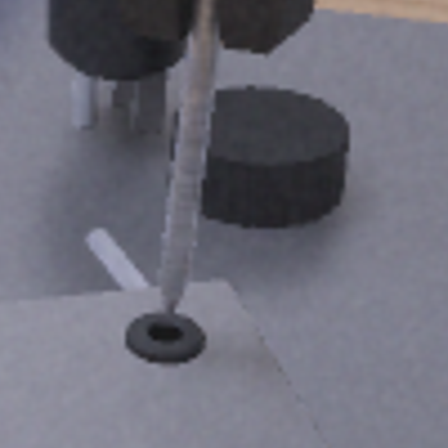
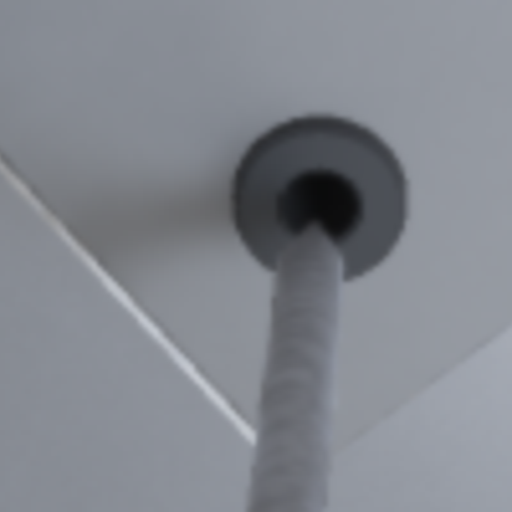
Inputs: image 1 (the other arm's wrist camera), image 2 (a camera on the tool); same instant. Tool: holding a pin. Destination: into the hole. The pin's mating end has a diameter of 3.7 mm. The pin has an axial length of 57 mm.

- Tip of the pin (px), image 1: [169, 317]
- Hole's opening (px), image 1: [165, 331]
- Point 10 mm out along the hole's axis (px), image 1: [170, 263]
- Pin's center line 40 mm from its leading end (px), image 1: [207, 23]
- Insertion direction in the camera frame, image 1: [0.03, 0.87, 0.50]
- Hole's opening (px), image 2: [319, 208]
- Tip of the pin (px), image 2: [314, 225]
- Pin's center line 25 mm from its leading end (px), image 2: [292, 450]
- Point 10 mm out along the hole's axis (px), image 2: [321, 286]
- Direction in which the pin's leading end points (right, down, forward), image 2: [0.08, -0.32, 0.94]
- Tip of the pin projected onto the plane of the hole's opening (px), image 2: [314, 209]
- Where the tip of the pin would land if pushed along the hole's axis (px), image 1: [168, 331]

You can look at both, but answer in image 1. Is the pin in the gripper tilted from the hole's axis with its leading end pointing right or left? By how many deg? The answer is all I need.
Left, 3°

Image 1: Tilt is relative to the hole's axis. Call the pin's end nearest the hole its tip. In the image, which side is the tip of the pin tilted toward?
Left

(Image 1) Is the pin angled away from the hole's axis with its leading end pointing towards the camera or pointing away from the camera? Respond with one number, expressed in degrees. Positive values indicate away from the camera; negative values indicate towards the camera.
0

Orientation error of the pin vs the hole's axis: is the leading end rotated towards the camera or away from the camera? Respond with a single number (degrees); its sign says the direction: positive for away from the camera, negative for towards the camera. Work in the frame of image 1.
0

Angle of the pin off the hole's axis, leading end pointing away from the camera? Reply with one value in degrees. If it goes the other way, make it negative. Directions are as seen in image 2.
-1
